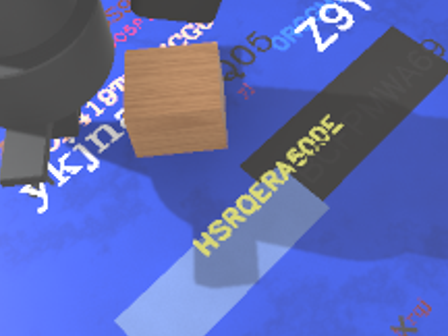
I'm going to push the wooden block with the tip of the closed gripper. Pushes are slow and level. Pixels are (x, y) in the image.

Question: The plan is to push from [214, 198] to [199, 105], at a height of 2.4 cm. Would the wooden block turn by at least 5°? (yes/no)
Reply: yes
